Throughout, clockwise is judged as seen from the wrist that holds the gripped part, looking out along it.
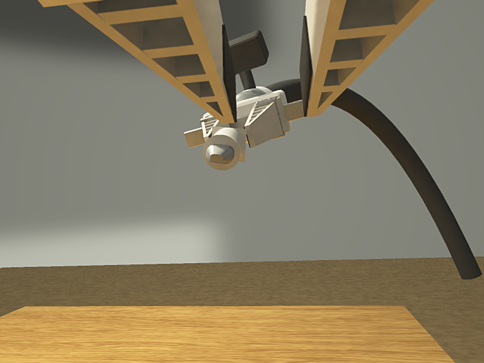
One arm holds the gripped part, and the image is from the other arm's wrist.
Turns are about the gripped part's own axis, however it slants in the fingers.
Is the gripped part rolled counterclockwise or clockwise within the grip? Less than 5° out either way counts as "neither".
counterclockwise

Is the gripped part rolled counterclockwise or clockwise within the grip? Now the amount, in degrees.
counterclockwise, 19.8°
